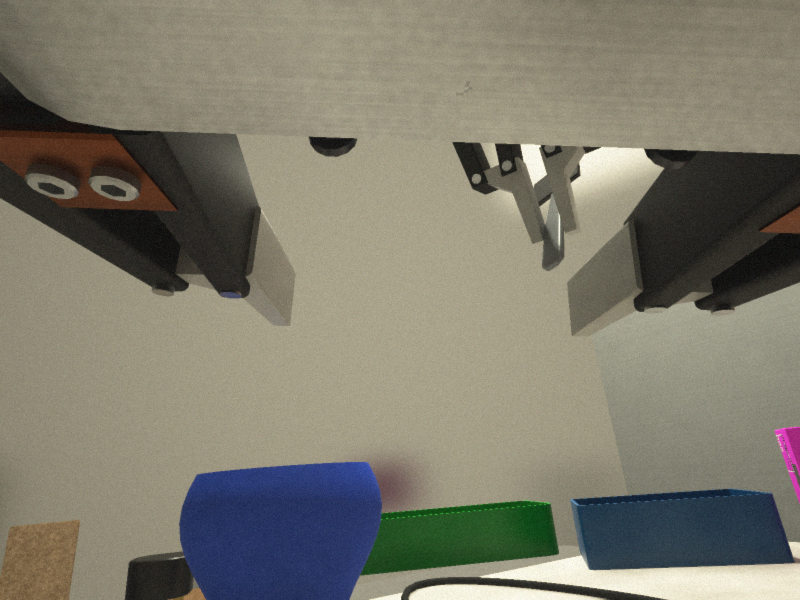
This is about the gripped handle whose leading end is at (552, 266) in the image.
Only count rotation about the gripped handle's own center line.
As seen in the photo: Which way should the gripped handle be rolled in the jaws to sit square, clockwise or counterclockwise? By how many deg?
clockwise, 18°
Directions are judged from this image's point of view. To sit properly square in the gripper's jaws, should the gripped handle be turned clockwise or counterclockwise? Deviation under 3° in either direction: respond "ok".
clockwise
